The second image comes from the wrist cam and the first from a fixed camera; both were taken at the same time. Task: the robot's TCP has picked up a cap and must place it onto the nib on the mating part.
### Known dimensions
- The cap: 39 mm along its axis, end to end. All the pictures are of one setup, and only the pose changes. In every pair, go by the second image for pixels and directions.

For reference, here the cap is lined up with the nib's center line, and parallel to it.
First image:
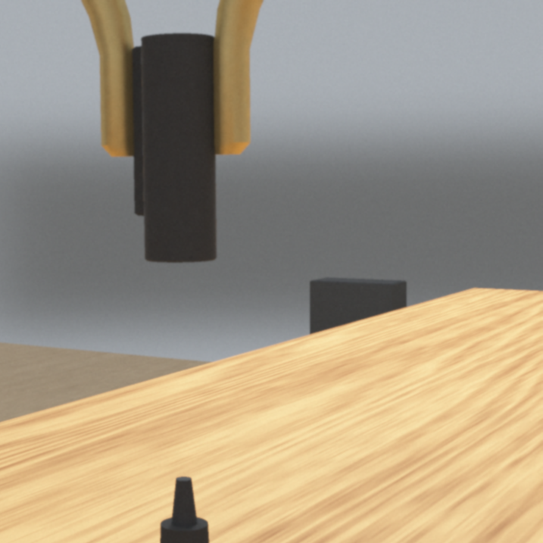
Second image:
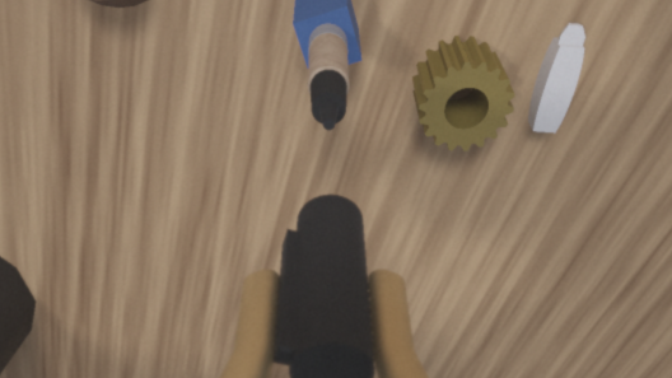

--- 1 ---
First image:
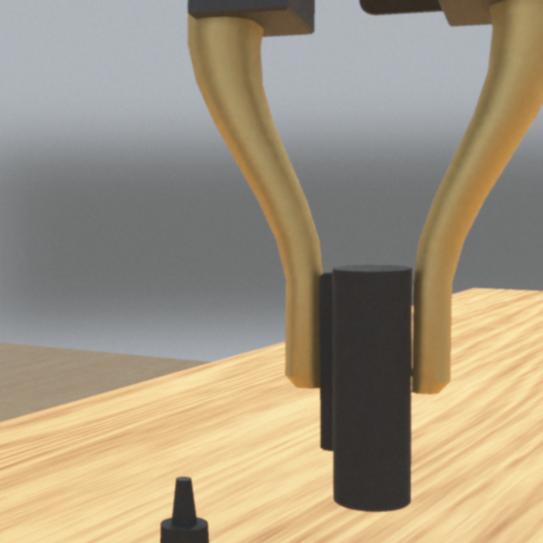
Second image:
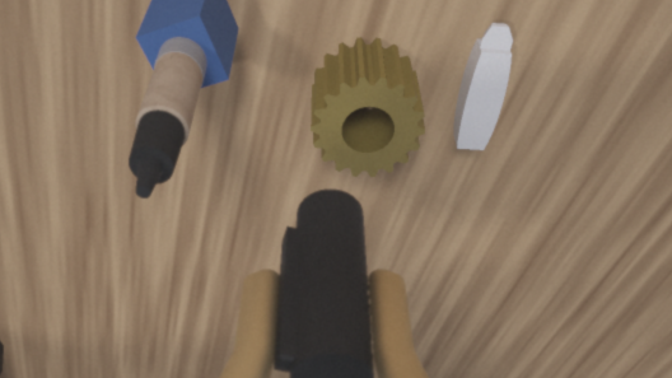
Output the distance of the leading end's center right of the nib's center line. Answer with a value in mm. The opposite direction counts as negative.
34.9
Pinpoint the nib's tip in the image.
(143, 192)
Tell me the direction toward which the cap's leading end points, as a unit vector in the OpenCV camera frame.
[0.00, -0.74, 0.68]
